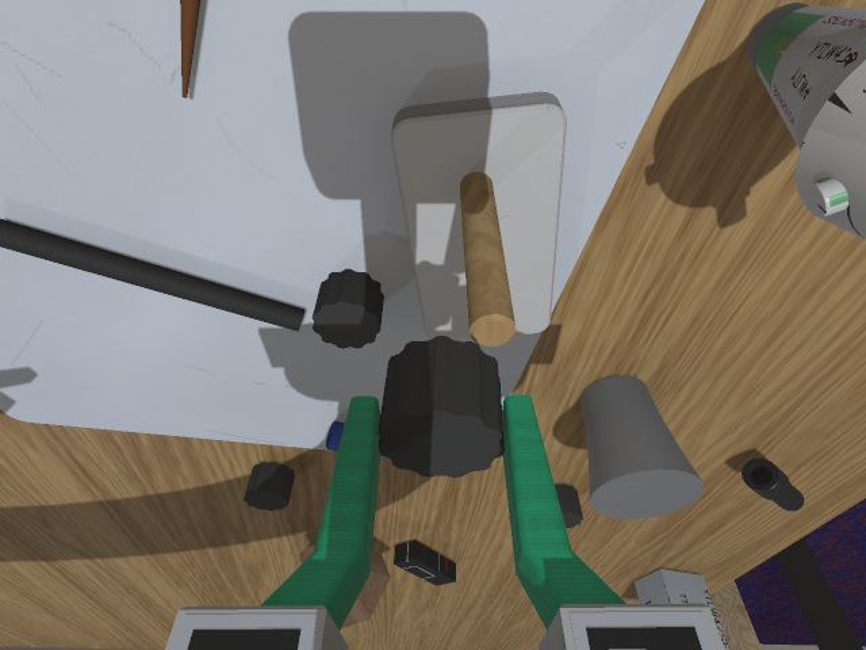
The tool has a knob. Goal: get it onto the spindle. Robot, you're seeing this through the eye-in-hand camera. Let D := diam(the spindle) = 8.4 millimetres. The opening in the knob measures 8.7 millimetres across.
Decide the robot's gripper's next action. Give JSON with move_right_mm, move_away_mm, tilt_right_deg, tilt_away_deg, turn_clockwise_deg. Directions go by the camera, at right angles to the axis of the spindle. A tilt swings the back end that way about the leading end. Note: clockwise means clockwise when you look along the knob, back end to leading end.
{"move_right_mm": 9.6, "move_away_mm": -7.6, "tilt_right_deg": 2, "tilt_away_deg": 0, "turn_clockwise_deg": 0}
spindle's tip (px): (493, 334)
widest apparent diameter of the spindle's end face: 38 px
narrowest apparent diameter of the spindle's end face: 26 px
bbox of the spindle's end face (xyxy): [474, 320, 511, 346]
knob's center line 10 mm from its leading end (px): (441, 420)
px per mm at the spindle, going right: 5.6
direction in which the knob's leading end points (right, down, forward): [0.04, -0.70, 0.71]
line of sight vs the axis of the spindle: 47 deg
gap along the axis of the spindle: 3 mm
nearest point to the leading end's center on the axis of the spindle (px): (494, 344)
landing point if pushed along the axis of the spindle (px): (443, 364)
